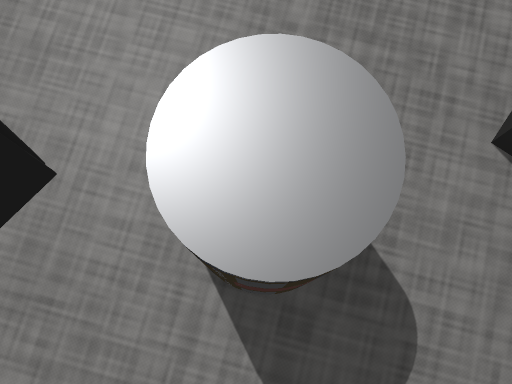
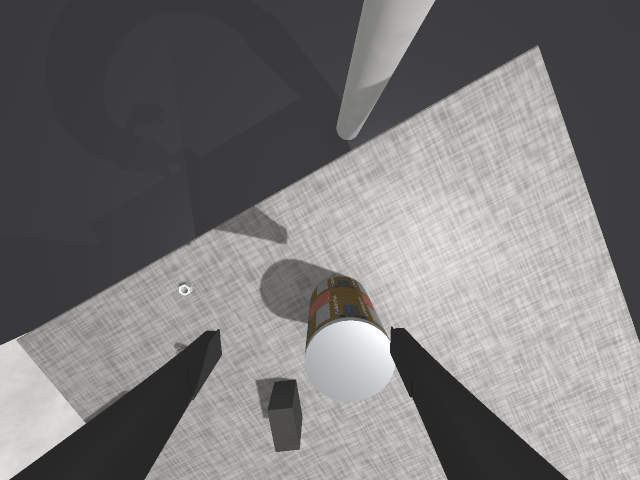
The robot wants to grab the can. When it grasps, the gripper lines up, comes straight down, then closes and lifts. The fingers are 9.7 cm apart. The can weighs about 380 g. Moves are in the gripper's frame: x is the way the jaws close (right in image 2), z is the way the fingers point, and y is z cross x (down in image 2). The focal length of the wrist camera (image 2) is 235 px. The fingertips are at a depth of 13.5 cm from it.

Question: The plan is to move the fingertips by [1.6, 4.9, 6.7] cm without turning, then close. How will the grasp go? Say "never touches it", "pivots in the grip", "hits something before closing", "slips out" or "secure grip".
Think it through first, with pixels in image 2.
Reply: Open fingertips: [274, 346] and [383, 344]
Their height above the table: 9.1 cm
Way in: a finger hits the can at [389, 367].
Answer: hits something before closing
